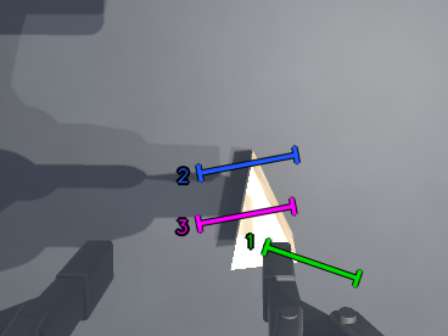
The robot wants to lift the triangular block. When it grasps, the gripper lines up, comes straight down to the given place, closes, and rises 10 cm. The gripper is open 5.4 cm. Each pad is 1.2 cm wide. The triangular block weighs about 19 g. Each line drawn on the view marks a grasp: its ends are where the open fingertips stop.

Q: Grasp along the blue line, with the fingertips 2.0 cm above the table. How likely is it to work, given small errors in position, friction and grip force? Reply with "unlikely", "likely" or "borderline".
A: likely
